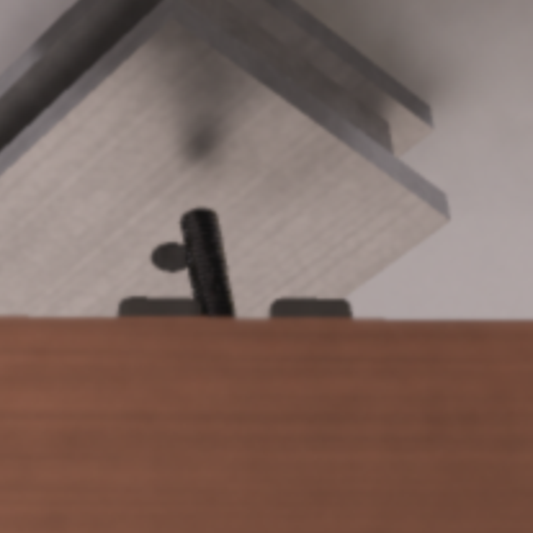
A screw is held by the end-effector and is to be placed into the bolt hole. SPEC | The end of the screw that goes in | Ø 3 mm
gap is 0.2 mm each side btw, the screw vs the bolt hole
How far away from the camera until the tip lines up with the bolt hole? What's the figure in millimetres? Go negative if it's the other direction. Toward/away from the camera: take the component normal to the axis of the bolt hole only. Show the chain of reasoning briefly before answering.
Tip at [198, 218], bolt hole at [172, 257]
Gap along the axis ≈ 4.0 mm
Pushed straight in, it lands at [198, 182]
Its miss has a component of 75.0 px closer to the camera
Scale that way ≈ 9.23 px/mm
Offset = 75.0 / 9.23 = 8.1 mm
So: 8.1

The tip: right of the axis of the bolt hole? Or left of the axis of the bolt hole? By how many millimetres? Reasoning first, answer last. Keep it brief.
Tip at [198, 218], bolt hole at [172, 257]
Gap along the axis ≈ 4.0 mm
Pushed straight in, it lands at [198, 182]
Its miss has a component of 26.3 px right
Scale that way ≈ 12.78 px/mm
Offset = 26.3 / 12.78 = 2.1 mm
So: 2.1 mm right

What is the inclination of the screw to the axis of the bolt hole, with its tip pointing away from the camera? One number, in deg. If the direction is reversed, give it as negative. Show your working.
Tip at [198, 218]
10 mm back along its center line: [218, 331]
If it were straight, that would be at [199, 316]
The difference has a component of 17.4 px farther from the camera
At about 9.57 px/mm, that's 17.4 / 9.57 = 1.8 mm
Its back end leans asin(1.8 / 10) = 10° that way, so its tip points closer to the camera
So: -10

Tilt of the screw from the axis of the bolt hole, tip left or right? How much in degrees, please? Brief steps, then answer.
Tip at [198, 218]
10 mm back along its center line: [218, 331]
If it were straight, that would be at [199, 316]
The difference has a component of 19.0 px right
At about 14.21 px/mm, that's 19.0 / 14.21 = 1.3 mm
Its back end leans asin(1.3 / 10) = 7° that way, so its tip points left
So: 7° left
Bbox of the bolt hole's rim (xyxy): [150, 242, 193, 272]
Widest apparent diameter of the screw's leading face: 40 px
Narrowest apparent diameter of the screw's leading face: 23 px
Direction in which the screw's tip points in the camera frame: [-0.17, -0.82, 0.55]
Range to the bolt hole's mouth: 12.1 cm
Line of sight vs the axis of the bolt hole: 45°
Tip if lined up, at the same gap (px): [171, 293]
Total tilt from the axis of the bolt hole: 13°
